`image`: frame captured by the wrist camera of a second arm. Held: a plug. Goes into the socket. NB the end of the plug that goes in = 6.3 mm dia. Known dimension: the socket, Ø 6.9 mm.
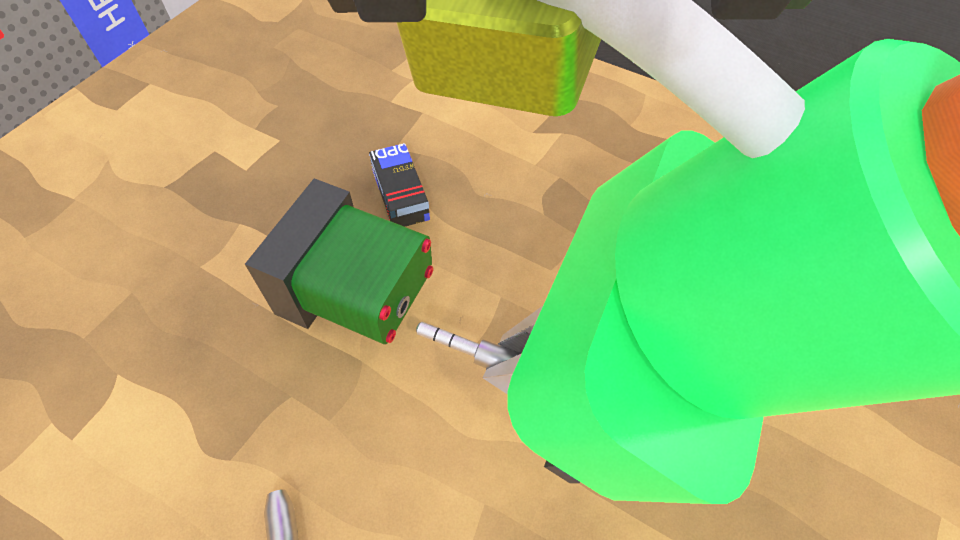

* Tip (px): (418, 327)
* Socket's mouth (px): (403, 307)
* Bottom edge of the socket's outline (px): (400, 313)
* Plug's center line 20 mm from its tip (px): (458, 343)
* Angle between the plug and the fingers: 63°
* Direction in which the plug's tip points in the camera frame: [-0.92, -0.34, 0.18]
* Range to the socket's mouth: 27.4 cm
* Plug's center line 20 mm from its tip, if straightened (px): (457, 343)
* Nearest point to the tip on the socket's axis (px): (426, 316)
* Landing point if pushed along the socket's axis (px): (395, 317)

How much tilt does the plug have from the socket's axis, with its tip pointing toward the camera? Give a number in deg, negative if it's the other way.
1

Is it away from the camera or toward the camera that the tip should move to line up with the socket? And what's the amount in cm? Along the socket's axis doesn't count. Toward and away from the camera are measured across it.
0.59 cm away

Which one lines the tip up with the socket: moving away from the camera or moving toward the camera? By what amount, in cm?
0.59 cm away
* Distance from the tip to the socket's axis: 0.84 cm
